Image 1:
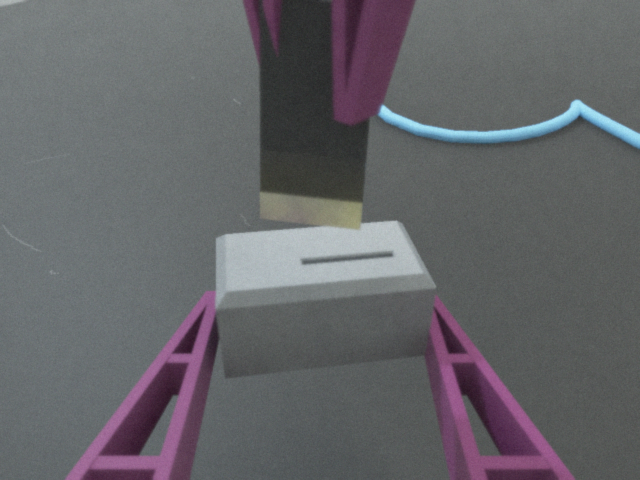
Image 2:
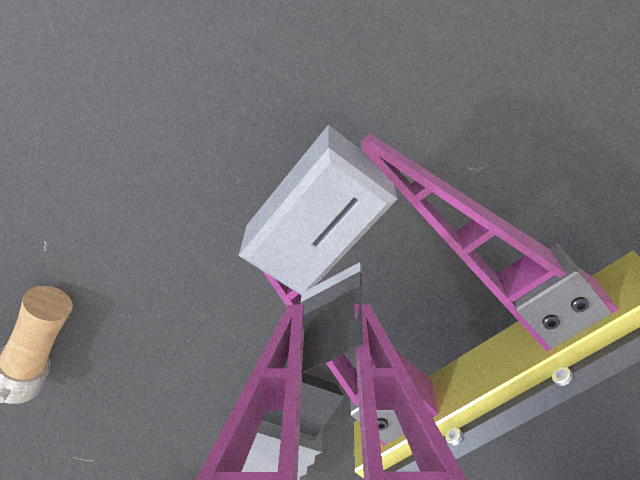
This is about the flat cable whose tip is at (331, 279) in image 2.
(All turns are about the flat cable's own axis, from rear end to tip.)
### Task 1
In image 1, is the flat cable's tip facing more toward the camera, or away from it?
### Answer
away
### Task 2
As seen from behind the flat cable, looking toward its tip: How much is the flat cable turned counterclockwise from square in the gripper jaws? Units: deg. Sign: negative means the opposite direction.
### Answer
31.5
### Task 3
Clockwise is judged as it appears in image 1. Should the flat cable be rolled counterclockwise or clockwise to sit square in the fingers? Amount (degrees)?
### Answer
31.5° clockwise
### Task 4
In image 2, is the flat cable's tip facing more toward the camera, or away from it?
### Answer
away
